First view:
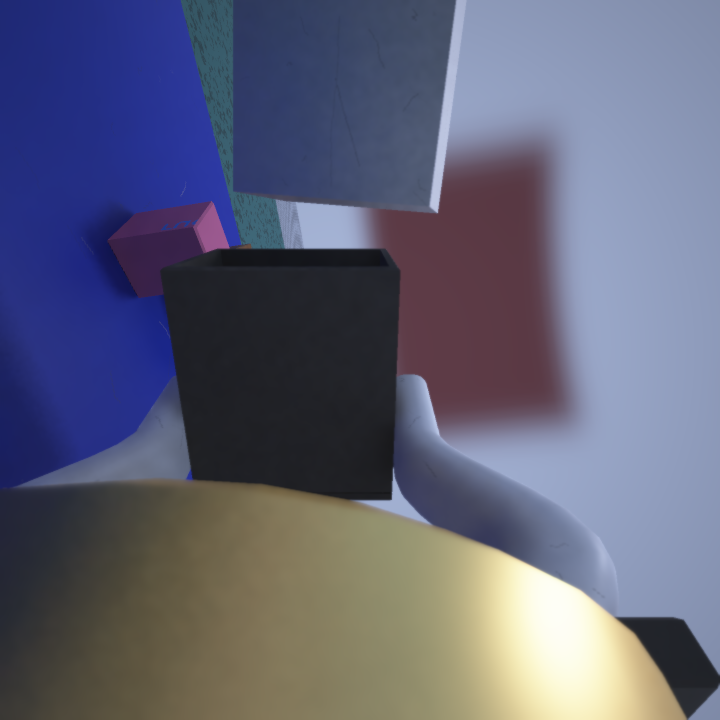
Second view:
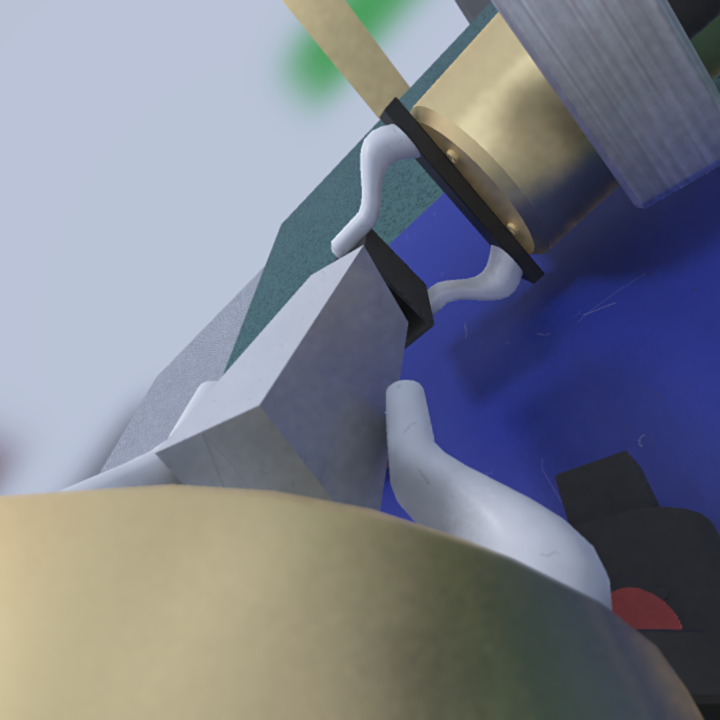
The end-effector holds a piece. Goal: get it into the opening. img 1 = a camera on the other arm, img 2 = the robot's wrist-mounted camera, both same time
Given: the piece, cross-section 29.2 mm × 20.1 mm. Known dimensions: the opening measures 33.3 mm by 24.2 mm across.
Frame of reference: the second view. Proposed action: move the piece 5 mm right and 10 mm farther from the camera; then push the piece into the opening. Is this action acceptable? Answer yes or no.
No. Swing the piece's tail end 6° right, pivoting on its tip. Roll it 14° counterclockwise, as seen from its tail end. Then make that move, and push it straight in.
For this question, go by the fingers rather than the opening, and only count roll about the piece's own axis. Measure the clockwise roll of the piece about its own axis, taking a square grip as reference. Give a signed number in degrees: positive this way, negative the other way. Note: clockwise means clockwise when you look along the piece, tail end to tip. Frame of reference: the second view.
-30
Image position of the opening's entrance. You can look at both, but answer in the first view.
(292, 256)
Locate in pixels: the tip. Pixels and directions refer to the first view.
(344, 203)
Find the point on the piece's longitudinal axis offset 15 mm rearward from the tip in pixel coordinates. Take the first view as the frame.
(352, 100)
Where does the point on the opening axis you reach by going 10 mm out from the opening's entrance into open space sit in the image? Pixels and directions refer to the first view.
(289, 197)
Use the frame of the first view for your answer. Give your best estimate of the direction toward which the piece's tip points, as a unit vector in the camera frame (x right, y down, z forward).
[-0.08, 0.95, 0.29]
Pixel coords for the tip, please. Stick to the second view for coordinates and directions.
(360, 299)
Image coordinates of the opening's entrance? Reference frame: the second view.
(371, 315)
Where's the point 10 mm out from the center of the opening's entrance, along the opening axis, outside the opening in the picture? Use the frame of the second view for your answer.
(370, 328)
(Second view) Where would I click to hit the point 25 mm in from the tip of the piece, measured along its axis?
(345, 330)
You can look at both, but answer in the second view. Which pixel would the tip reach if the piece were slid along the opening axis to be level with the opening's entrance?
(361, 289)
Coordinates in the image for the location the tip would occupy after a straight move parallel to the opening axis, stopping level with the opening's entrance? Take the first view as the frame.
(345, 259)
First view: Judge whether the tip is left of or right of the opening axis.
Right
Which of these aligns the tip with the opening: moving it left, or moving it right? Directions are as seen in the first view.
Left
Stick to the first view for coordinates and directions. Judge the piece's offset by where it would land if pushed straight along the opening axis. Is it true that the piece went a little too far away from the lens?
No
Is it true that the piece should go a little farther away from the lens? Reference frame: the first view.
Yes
